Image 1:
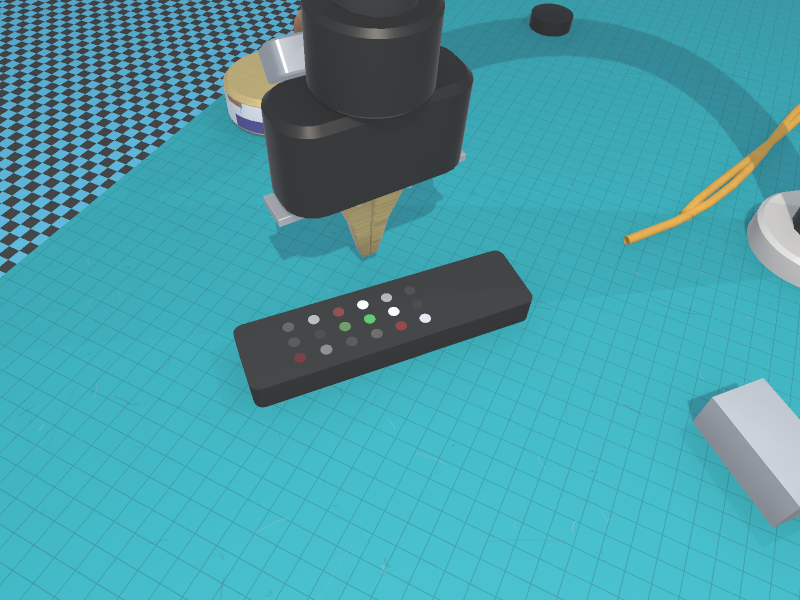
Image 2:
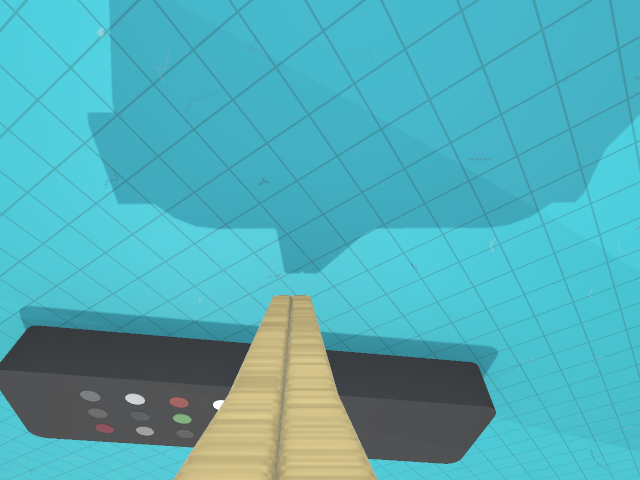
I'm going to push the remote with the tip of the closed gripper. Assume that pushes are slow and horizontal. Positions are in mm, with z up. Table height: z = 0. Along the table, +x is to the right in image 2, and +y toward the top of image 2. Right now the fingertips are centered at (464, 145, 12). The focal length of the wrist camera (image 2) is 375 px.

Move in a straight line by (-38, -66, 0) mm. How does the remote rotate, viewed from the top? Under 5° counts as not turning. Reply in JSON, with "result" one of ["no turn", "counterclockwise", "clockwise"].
{"result": "counterclockwise"}
